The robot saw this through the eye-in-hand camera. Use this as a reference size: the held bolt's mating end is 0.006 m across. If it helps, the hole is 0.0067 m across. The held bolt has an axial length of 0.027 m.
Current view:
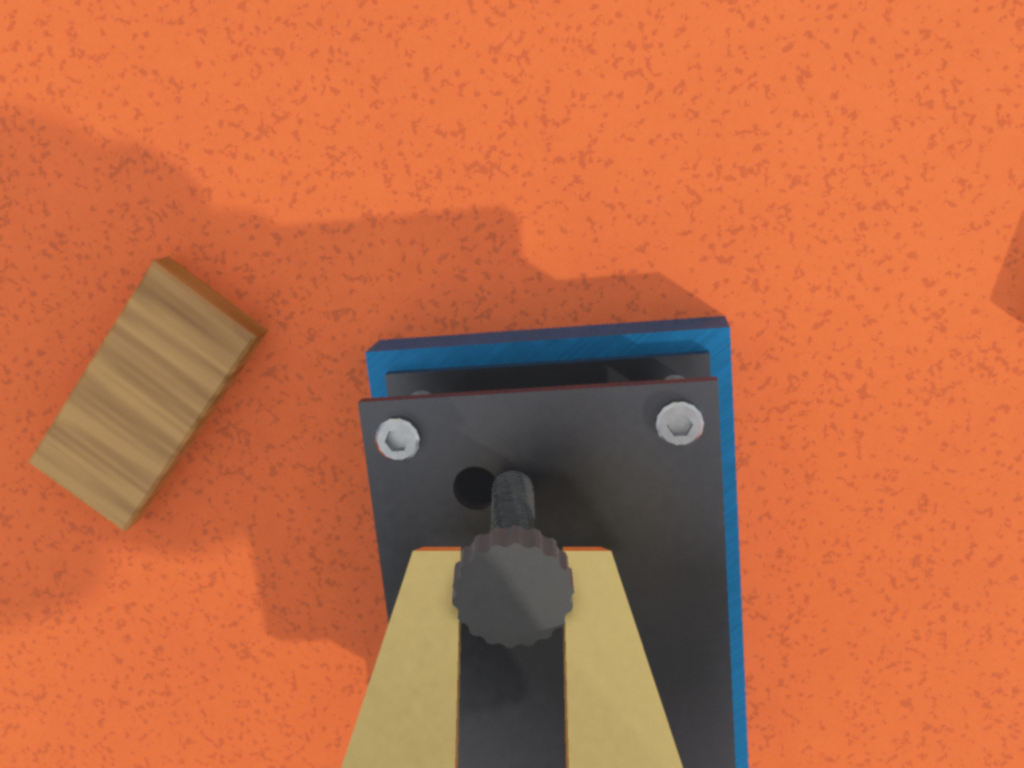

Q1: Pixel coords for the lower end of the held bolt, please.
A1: (512, 488)
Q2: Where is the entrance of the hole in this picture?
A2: (475, 488)
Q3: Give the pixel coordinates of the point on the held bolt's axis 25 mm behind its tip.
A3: (513, 586)
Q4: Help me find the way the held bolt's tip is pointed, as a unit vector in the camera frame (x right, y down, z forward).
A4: [0.00, -0.37, 0.93]
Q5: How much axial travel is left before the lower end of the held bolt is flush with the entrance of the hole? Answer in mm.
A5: 1.5 mm
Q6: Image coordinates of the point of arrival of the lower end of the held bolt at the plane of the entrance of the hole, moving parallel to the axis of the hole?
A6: (514, 484)
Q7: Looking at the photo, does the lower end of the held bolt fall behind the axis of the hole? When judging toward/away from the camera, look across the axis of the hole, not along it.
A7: No
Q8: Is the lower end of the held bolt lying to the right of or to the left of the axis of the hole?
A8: Right
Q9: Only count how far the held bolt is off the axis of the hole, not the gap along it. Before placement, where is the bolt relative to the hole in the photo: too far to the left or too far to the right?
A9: It's too far to the right.
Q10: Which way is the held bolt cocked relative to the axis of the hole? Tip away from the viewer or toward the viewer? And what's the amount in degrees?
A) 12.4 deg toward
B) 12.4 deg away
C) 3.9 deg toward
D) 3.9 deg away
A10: C
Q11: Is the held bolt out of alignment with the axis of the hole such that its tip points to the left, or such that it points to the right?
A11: Left
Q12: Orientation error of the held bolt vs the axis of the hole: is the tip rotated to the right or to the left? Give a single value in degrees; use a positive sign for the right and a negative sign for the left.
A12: -8.7
